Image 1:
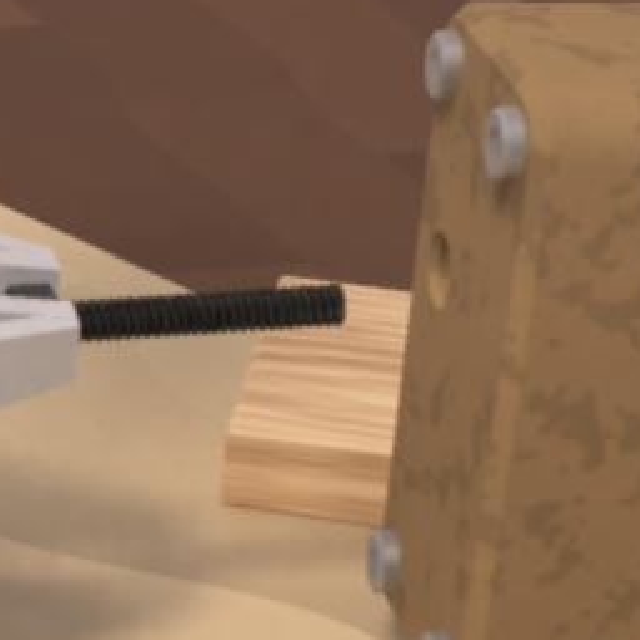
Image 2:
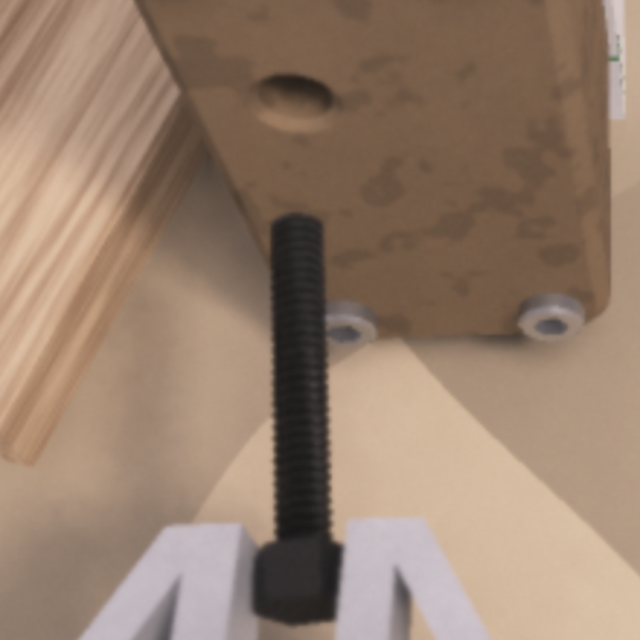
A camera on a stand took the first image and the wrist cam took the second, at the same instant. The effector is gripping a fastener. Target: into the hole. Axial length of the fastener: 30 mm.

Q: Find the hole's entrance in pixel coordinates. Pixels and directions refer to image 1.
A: (439,269)
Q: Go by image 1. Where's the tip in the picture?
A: (340,304)
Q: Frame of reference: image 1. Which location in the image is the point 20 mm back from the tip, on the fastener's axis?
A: (122,318)
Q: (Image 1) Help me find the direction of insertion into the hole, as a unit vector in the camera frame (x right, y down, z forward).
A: [1.00, -0.01, 0.09]
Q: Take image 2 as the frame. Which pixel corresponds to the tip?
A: (297,225)
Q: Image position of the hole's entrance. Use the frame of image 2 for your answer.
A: (295,104)
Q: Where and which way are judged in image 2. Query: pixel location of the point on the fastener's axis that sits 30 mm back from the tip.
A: (305,605)
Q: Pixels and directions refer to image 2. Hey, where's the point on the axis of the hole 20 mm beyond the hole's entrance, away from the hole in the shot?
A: (270,335)
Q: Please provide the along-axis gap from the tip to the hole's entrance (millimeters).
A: 9 mm
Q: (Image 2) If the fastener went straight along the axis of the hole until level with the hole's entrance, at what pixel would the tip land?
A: (306,130)
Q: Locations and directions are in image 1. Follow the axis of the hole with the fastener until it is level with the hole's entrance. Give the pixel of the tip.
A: (435,304)
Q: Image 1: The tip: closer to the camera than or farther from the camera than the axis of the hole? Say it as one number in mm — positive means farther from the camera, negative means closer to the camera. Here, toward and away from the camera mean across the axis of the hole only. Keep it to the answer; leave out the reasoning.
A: 1
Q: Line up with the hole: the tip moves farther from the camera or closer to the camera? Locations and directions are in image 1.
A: Closer
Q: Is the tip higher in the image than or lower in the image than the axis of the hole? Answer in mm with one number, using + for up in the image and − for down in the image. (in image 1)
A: -3
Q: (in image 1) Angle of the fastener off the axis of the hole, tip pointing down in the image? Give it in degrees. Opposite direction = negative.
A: -3.3
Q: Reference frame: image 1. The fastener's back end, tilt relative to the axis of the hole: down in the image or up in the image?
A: Down
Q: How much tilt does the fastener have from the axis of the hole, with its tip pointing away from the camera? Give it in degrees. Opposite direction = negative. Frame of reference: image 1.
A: 4.6
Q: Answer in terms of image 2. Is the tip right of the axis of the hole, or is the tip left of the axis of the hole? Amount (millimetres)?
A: Right, 1 mm
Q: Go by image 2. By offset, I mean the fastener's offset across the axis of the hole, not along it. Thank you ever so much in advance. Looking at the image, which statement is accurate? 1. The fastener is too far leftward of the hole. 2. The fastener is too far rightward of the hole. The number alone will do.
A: 2
